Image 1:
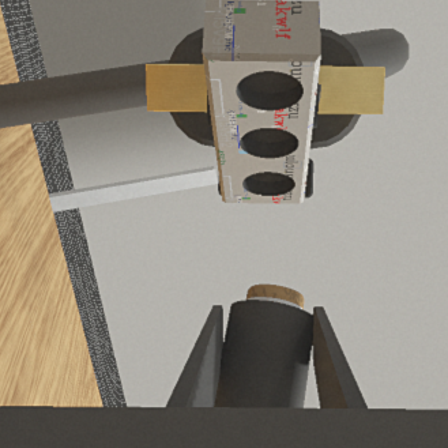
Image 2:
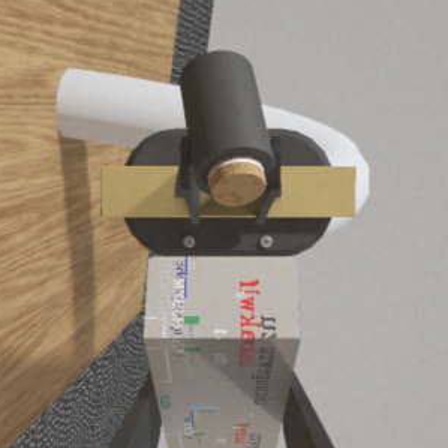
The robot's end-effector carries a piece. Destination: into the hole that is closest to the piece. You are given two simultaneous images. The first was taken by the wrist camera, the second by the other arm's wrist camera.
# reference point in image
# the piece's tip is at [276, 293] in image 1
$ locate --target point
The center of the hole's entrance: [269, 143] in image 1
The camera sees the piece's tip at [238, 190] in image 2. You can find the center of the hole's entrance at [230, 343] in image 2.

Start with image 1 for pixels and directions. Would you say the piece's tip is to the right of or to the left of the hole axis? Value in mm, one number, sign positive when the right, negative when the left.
2
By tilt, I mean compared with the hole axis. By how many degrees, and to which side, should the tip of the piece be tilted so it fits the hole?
9° to the left
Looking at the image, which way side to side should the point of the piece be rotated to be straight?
Left
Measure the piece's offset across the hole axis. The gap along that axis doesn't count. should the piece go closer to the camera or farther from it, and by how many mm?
closer to the camera, 1 mm
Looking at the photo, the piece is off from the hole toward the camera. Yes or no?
No
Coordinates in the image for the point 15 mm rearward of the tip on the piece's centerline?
[267, 347]
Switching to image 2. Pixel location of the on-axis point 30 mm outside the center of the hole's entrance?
[230, 242]
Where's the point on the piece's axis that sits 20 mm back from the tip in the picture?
[227, 135]
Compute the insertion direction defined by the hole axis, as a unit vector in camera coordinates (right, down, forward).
[-0.01, 0.87, -0.49]
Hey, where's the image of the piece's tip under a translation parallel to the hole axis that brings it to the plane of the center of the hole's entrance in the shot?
[240, 341]
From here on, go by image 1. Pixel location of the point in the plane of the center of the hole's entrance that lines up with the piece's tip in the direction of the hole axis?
[277, 146]
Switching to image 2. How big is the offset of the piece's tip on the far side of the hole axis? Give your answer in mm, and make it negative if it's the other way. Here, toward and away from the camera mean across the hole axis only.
-1
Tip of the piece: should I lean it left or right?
Left.
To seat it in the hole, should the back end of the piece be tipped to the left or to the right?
right
